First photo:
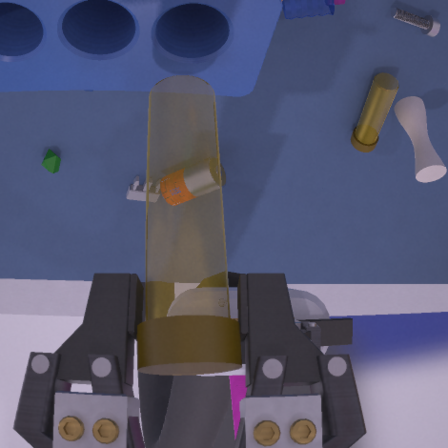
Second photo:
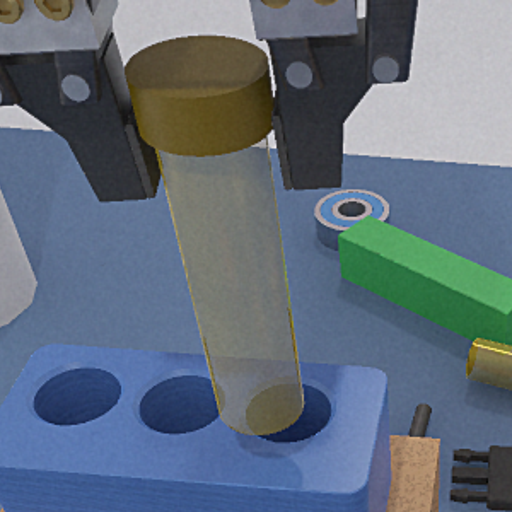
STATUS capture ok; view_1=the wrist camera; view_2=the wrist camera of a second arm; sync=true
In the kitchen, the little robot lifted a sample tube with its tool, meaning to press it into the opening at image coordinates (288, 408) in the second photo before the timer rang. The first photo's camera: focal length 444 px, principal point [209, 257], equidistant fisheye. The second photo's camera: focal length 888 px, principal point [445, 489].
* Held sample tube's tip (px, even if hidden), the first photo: [182, 95]
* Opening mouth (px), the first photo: [192, 34]
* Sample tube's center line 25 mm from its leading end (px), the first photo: [183, 158]
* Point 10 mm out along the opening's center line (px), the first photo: [193, 55]
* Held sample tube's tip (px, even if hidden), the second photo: [262, 407]
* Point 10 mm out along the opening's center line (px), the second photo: [283, 381]
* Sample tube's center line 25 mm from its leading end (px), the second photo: [247, 329]
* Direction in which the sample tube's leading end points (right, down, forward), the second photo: [-0.02, 0.65, 0.76]
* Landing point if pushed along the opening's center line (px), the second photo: [269, 446]
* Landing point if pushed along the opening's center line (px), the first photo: [181, 66]

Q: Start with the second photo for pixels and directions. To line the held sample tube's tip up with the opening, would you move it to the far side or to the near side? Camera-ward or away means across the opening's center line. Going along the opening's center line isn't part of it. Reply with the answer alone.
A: Far side

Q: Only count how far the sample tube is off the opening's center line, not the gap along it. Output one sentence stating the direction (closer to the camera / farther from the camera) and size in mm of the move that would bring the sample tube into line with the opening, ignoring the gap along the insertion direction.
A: Move it 13 mm farther from the camera.

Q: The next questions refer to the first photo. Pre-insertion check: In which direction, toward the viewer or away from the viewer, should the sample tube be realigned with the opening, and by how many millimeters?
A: Toward the viewer, 14 mm
